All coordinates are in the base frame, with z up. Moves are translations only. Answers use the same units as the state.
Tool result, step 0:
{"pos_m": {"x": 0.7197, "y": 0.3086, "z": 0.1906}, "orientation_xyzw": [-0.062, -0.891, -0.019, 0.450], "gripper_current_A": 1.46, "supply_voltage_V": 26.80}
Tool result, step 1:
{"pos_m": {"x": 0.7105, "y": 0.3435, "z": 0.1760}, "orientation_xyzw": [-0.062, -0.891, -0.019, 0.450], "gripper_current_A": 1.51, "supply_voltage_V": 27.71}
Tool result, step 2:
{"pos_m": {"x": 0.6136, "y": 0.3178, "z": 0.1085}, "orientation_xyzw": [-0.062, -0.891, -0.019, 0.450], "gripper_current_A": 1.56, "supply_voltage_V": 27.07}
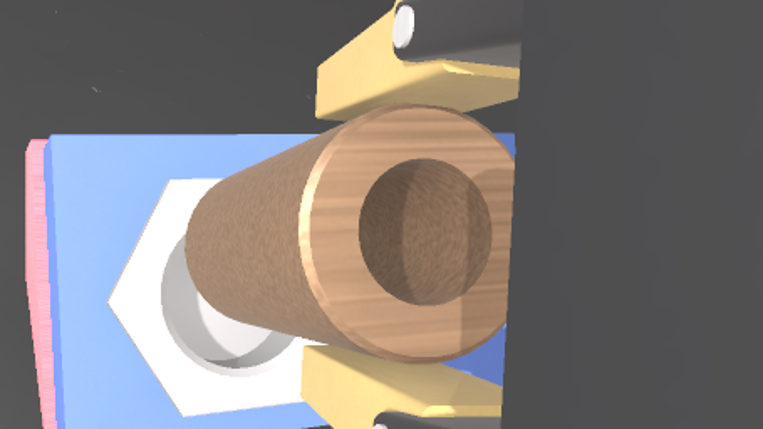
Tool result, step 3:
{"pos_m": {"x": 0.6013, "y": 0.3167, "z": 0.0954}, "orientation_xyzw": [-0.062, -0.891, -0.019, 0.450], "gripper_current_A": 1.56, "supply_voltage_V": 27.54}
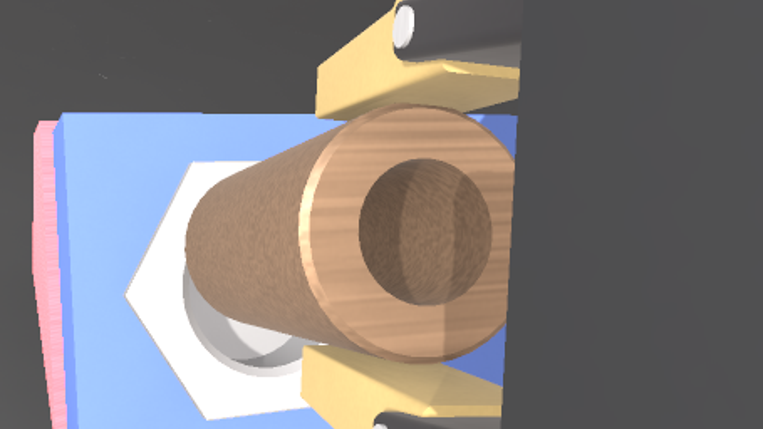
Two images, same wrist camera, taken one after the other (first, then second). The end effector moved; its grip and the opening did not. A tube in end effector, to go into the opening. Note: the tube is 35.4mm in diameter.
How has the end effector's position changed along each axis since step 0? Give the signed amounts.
{"x": -0.1184, "y": 0.0081, "z": -0.0952}
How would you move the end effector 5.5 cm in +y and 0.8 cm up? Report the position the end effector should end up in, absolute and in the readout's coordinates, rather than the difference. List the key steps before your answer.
Now at {"x": 0.6013, "y": 0.3167, "z": 0.0954}
Move by {"x": 0.0000, "y": 0.0550, "z": 0.0080}
x: 0.6013 + 0.0000 = 0.6013
y: 0.3167 + 0.0550 = 0.3717
z: 0.0954 + 0.0080 = 0.1034
Answer: {"x": 0.6013, "y": 0.3717, "z": 0.1034}
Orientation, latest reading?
[-0.062, -0.891, -0.019, 0.450]
